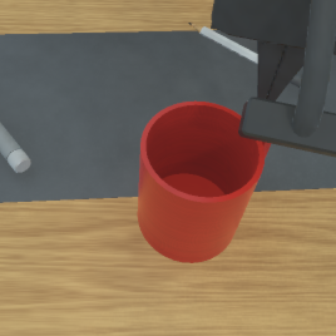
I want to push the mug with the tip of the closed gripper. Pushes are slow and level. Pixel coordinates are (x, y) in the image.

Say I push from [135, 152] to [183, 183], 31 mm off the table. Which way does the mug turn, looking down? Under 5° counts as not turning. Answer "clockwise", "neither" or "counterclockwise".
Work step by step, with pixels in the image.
In the image, it goes mostly right.
The center of mass is at [199, 185]. Projected to the push's height, it's at [197, 192].
The push's line passes through the center of mass.
Pushing right, through the center of mass, slides it with almost no turn.
Answer: neither
